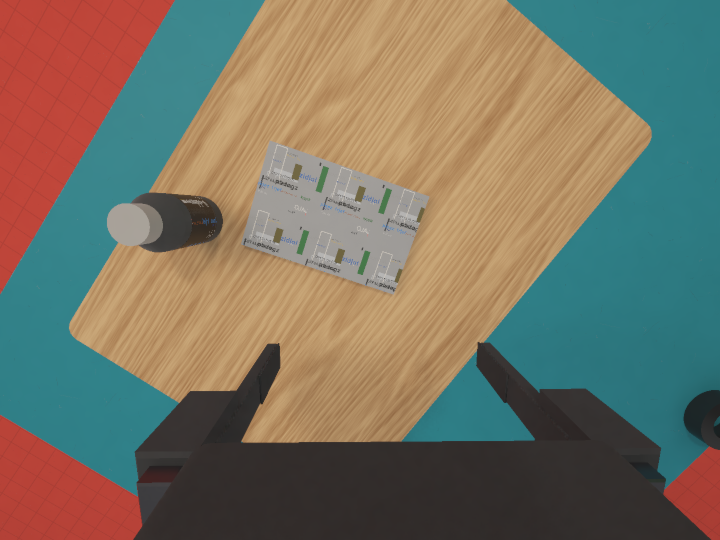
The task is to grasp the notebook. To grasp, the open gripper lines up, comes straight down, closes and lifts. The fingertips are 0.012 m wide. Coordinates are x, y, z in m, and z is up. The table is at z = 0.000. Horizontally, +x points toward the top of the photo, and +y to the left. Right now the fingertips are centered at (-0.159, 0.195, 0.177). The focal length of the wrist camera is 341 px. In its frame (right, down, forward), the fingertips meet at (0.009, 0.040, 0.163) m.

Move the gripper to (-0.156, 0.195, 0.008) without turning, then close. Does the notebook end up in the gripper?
No.

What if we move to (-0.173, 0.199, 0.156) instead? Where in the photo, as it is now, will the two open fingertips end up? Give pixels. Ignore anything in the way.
(282, 363) and (454, 362)

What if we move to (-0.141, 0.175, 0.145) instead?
(327, 301) and (494, 300)
